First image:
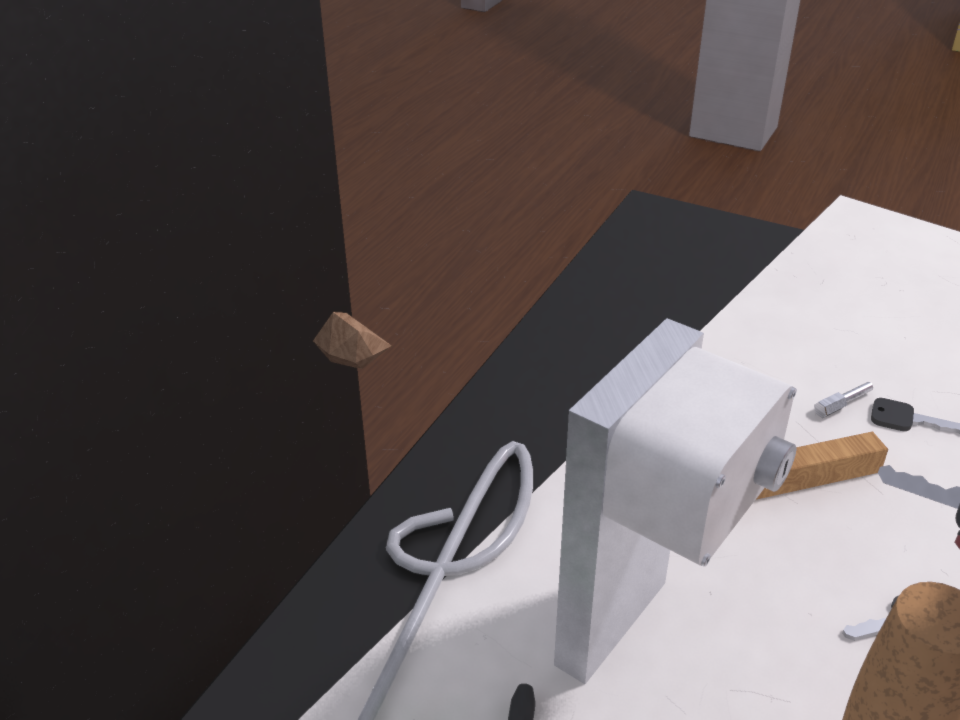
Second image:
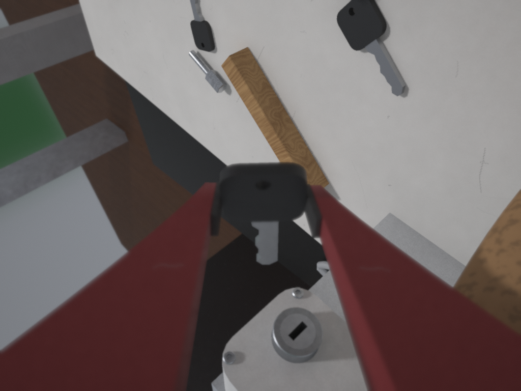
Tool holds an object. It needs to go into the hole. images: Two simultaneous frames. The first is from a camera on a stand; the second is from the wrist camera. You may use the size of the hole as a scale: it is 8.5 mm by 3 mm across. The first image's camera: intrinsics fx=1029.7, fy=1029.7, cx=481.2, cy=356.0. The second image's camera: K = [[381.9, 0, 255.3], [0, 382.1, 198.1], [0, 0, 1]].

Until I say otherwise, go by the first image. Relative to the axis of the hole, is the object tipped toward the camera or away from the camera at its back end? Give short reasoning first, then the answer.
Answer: If it were straight, the object would be seen about 83° from end-on
It's seen about 79° from end-on
Its back end leans 83 - 79 = 4° toward the camera, so its tip points away from the camera
=> Toward

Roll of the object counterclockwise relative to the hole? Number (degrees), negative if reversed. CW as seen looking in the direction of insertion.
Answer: -44

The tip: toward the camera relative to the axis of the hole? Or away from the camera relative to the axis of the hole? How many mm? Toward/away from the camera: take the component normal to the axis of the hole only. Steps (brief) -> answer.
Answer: The first image: tip at [879, 470], hole at [785, 468]
The second image: tip at [265, 261], hole at [297, 330]
Let g be the gap along the axis, d the offset away from the first image's camera, and s the offset downward in the first image
s ≈ -13.9 mm
In the first image it looks 32.0 mm out along the axis: 0.98 g + 0.2 d = 32.0
In the second image it looks 18.1 mm out along the axis: 0.36 g + 0.85 d + 0.39 s = 18.1
Solving: g = 29.6 mm, d = 15.2 mm
=> Away, 15.2 mm

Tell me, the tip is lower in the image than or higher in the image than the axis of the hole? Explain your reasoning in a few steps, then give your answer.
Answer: Tip at [879, 470], hole at [785, 468]
Gap along the axis ≈ 29.6 mm
Pushed straight in, it lands at [806, 439]
Its miss has a component of 35.2 px up in the image
Scale that way ≈ 2.54 px/mm
Offset = 35.2 / 2.54 = 13.9 mm
=> Higher
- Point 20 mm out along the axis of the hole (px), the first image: [834, 490]
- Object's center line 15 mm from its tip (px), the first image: [919, 484]
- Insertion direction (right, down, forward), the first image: [-0.80, -0.37, 0.48]
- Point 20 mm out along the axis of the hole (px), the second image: [304, 311]
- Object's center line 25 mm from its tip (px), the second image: [264, 226]
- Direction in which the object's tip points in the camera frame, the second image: [0.04, 0.57, 0.82]
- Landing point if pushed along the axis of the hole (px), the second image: [261, 295]

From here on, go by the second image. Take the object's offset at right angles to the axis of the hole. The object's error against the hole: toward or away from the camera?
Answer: Away

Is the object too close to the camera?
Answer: No.

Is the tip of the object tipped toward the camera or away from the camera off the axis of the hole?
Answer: Away

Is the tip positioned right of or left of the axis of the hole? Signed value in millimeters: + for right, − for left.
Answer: -17.5
